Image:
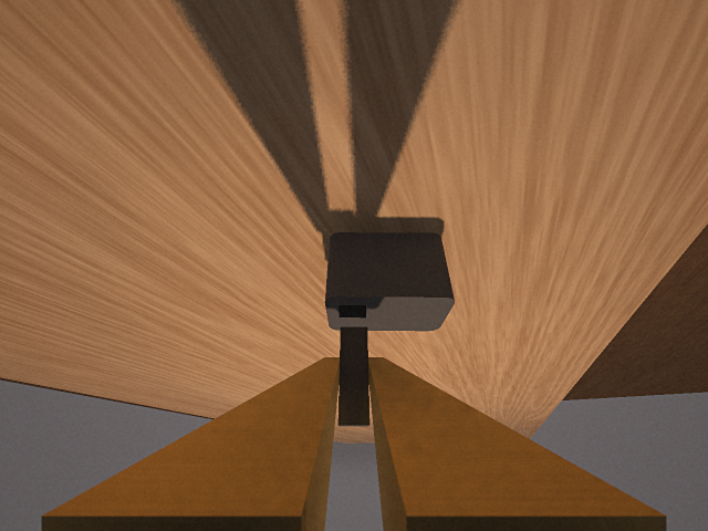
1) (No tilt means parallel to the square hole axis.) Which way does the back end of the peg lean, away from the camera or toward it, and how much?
Away from the camera, 4 degrees.
